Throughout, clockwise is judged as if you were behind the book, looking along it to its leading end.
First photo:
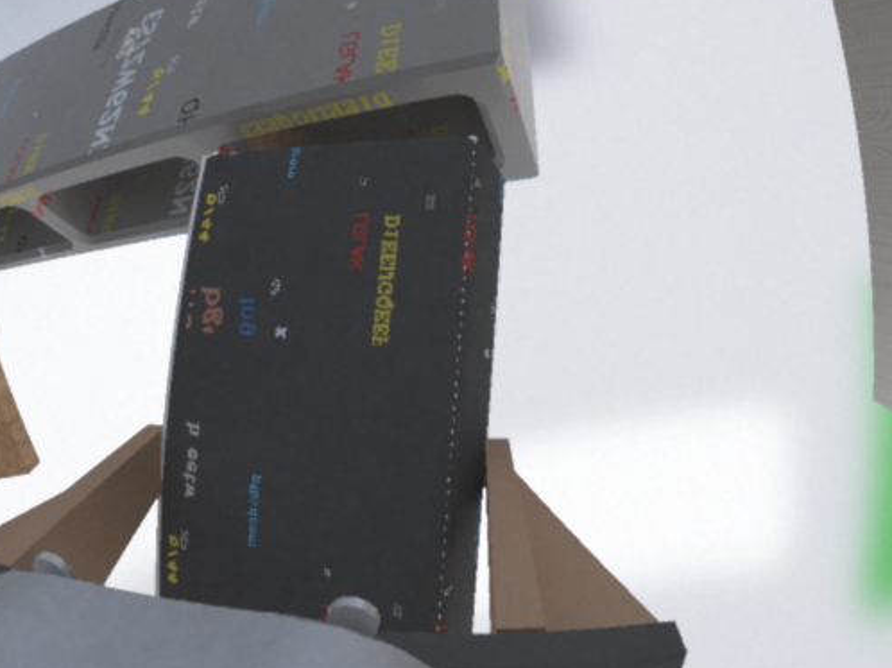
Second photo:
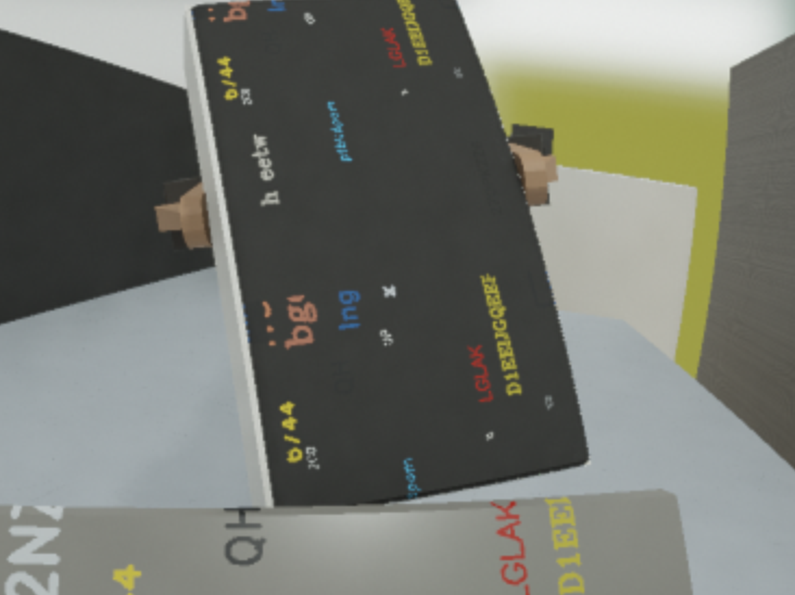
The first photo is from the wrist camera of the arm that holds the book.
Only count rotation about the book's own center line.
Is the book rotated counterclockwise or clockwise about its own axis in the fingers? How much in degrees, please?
15° counterclockwise

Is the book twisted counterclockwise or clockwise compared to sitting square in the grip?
Counterclockwise

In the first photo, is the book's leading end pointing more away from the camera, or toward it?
Away
